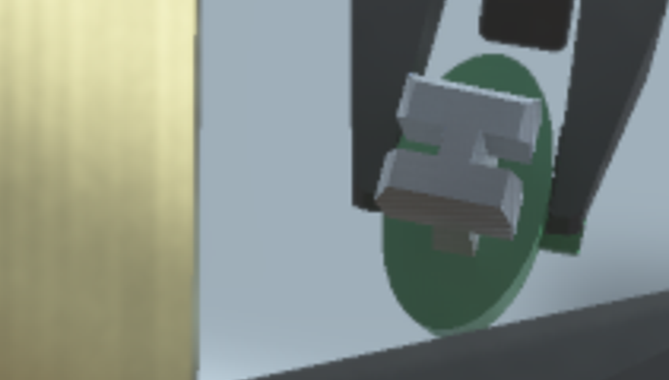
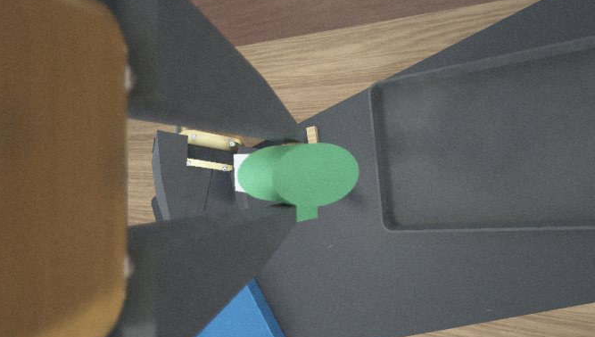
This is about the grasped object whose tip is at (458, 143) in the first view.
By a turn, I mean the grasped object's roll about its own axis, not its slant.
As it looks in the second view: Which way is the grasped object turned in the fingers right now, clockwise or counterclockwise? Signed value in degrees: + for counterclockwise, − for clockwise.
4
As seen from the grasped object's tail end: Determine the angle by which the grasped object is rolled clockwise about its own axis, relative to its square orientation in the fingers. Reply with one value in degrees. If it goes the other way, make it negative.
-4
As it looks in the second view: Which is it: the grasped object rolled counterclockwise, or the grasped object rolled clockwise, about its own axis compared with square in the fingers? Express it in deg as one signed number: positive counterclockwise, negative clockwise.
4
